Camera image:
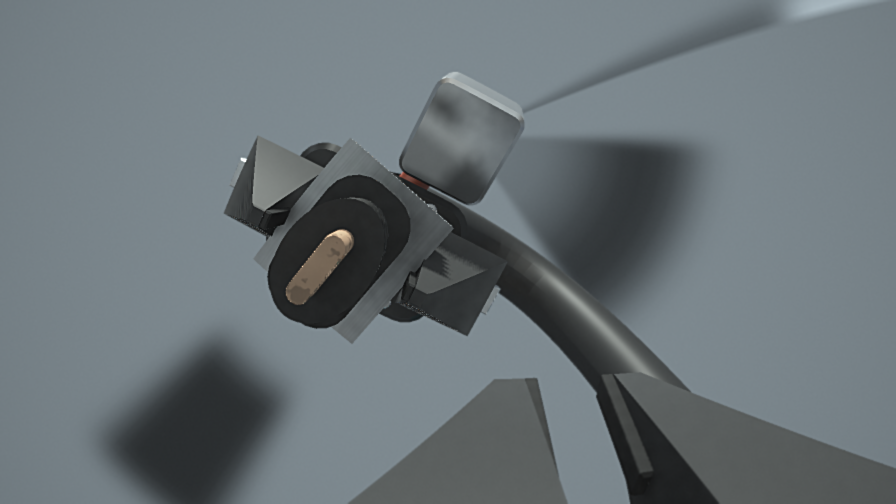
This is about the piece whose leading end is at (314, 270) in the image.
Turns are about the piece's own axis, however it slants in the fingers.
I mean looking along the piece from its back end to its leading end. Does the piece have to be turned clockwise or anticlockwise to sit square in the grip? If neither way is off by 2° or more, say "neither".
clockwise
